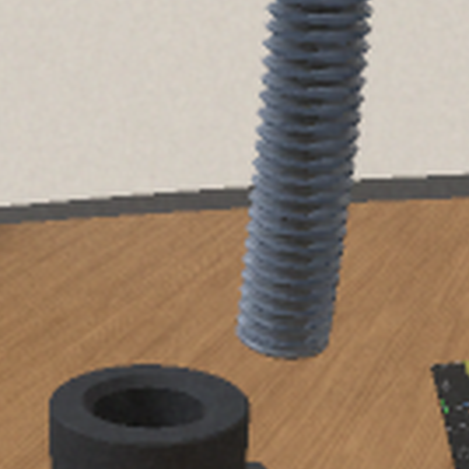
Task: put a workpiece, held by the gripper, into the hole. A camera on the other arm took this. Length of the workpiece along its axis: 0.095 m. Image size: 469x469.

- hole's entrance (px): (149,399)
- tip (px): (282,337)
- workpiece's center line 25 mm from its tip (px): (300,194)
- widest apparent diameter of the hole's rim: 115 px
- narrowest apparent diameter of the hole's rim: 45 px
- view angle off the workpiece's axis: 62°
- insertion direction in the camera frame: [0.02, 0.94, 0.34]
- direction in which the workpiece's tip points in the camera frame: [-0.02, 0.87, 0.48]
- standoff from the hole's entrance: 1.3 mm
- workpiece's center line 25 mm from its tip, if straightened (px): (289,187)
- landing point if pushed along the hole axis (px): (281,345)
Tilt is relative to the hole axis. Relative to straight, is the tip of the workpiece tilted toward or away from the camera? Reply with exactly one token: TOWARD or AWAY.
AWAY
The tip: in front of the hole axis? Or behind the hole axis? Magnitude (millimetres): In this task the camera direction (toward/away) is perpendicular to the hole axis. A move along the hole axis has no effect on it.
25.1 mm behind
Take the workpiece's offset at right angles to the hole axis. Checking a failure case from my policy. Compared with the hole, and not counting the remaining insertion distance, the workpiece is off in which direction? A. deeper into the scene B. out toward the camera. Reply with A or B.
A
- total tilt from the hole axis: 10°
